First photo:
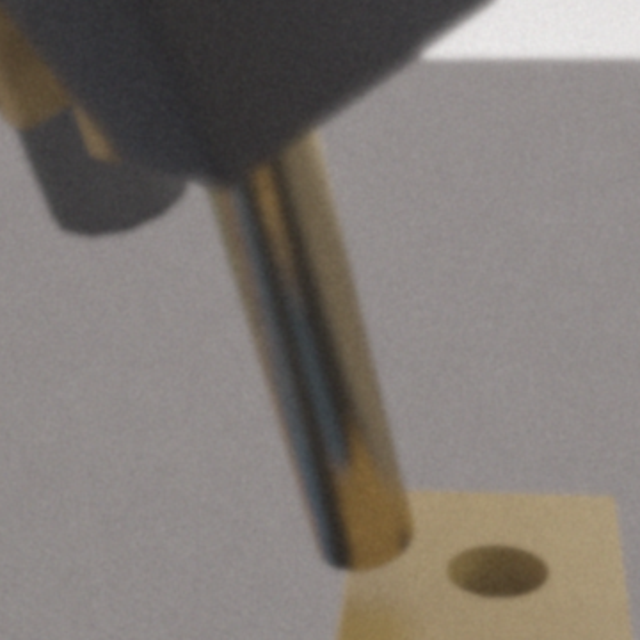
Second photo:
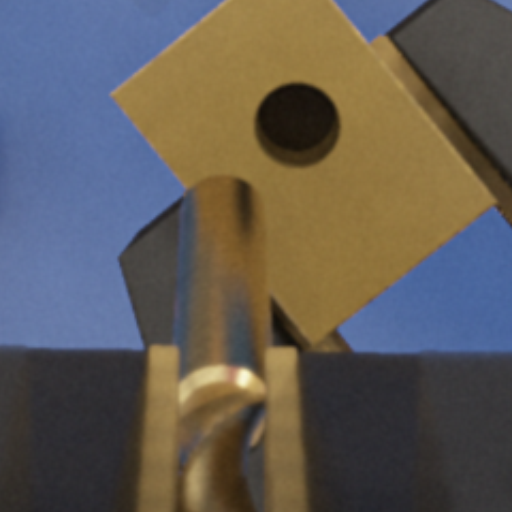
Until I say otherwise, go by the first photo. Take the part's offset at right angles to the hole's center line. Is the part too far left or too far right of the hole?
left

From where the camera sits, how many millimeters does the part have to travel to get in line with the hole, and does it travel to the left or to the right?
7.3 mm, to the right

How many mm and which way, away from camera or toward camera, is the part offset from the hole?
0.9 mm toward the camera.

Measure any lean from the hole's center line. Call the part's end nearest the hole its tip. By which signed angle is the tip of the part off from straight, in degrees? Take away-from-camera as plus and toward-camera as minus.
+15°

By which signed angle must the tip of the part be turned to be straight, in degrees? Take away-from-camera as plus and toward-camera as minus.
-15°

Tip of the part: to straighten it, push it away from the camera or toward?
Toward

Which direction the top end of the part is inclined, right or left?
It is inclined to the left.
